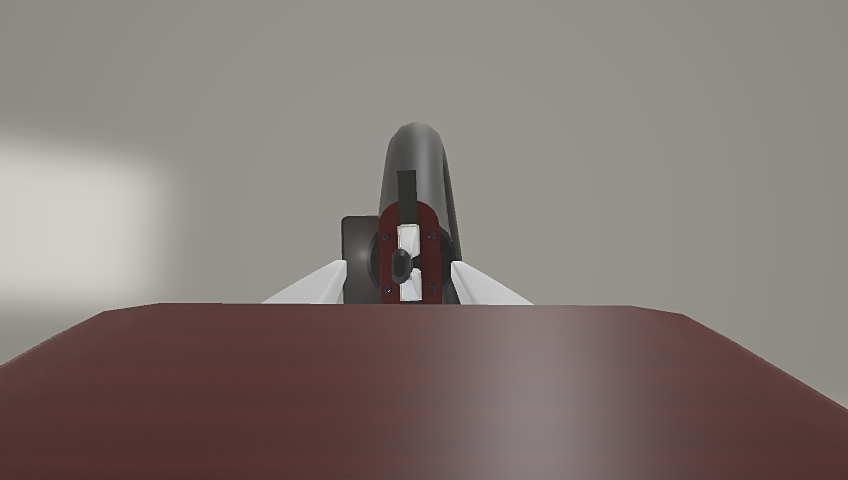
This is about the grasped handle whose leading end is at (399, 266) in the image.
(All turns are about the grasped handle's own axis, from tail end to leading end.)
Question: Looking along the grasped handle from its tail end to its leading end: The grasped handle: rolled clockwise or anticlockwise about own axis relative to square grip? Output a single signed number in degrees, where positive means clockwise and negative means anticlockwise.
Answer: -5

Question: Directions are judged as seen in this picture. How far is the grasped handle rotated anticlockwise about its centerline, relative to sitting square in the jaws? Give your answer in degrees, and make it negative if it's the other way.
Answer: -5
